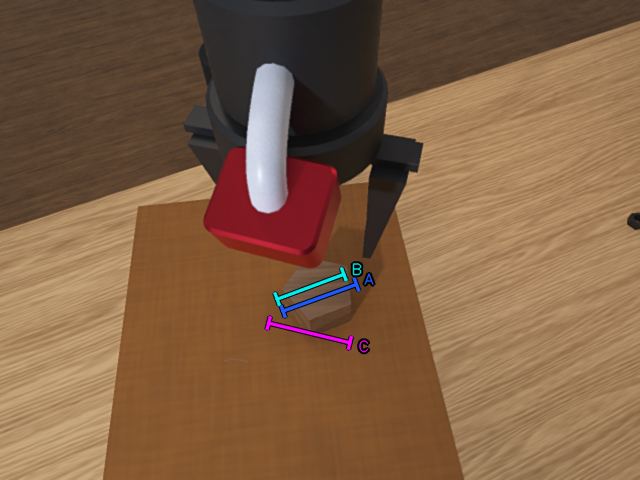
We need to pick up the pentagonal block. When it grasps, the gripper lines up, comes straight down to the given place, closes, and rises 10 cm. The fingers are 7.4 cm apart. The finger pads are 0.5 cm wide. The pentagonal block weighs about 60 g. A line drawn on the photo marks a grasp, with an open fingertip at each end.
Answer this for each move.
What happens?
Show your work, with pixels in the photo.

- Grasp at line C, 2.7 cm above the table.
Open fingertips: (268, 323) and (349, 342)
Way in: clear.
Between the pads: nothing. They close 0.5 cm to the side of it.
Answer: The fingers miss it, and close on air.
